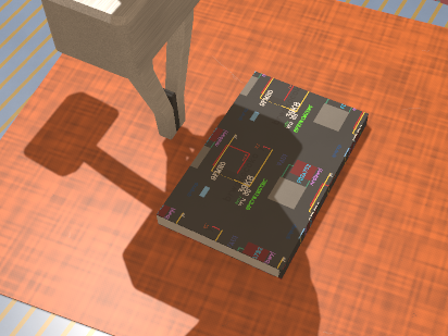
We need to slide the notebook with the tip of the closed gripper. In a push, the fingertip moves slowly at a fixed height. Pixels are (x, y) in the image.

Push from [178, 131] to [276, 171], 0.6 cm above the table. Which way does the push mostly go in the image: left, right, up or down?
right

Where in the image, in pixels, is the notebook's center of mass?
[267, 166]

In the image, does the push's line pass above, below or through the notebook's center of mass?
Through it

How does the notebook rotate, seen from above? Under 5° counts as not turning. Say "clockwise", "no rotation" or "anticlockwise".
no rotation
